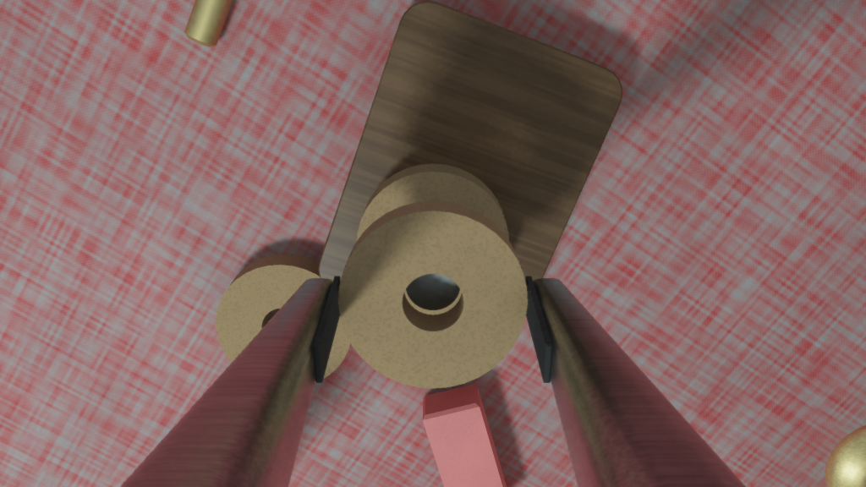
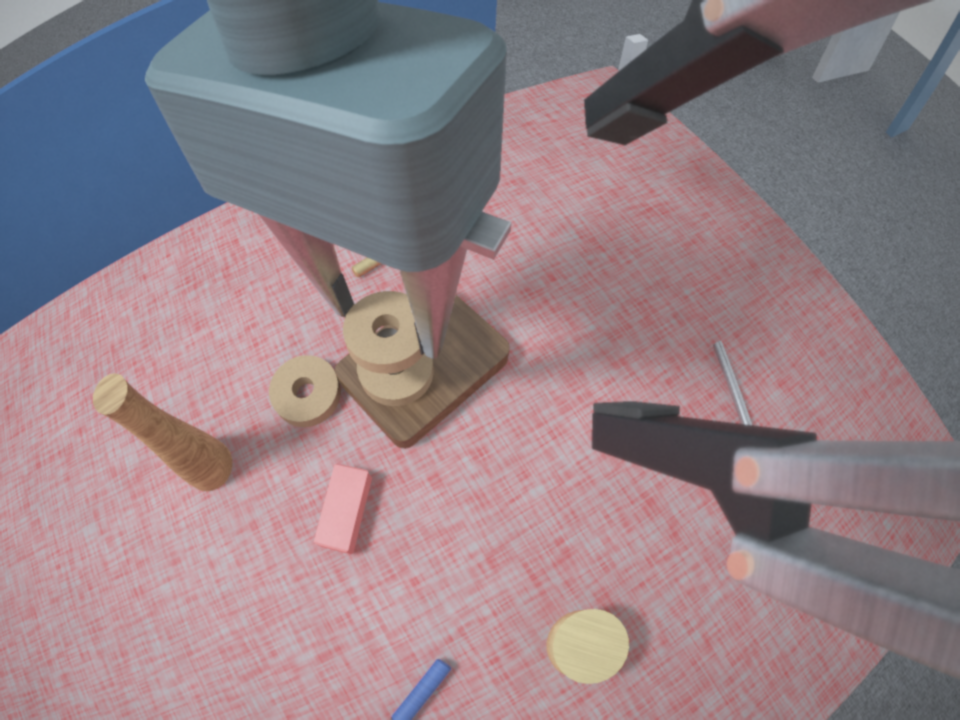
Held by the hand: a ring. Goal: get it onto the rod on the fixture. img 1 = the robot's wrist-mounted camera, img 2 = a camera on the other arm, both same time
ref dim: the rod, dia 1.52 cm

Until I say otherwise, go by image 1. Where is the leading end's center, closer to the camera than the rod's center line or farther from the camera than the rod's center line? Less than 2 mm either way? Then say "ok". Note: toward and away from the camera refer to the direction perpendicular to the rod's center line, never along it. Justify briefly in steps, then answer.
Image 1: leading end at [433, 287], rod at [432, 285]
Image 2: leading end at [387, 336], rod at [387, 339]
Let g be the gap along the axis, d the offset away from image 1's camera, and s the offset to the right in image 1
s ≈ 0.0 mm
In image 1 it looks 0.7 mm out along the axis: 0.38 g + 0.92 d = 0.7
In image 2 it looks 1.4 mm out along the axis: 0.5 g - 0.63 d - 0.59 s = 1.4
Solving: g = 2.5 mm, d = -0.3 mm
Answer: ok
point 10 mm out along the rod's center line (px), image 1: [432, 299]
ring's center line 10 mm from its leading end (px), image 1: [432, 300]
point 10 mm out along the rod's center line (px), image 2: [385, 330]
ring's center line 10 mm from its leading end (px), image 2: [385, 327]
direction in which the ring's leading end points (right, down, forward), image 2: [-0.04, 0.49, 0.87]
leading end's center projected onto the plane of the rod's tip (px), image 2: [388, 338]
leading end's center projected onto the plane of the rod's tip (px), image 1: [433, 284]
